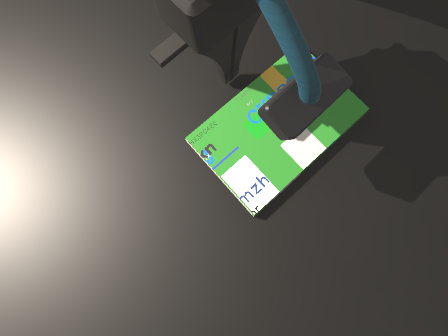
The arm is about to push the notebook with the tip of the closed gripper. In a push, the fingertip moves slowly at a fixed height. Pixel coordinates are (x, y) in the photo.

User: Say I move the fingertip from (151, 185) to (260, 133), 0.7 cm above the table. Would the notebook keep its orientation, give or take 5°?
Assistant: Yes
